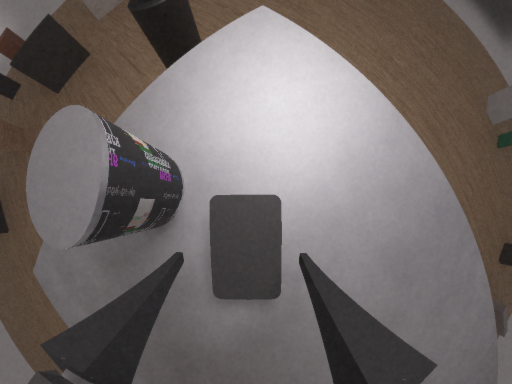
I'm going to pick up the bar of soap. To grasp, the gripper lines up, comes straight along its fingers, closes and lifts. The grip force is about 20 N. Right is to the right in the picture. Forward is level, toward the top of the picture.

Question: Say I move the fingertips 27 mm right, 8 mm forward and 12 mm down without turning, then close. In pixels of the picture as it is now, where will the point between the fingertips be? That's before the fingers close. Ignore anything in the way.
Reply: [278, 244]

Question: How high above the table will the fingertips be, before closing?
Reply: 28 mm

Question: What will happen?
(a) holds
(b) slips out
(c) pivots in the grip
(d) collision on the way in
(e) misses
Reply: e
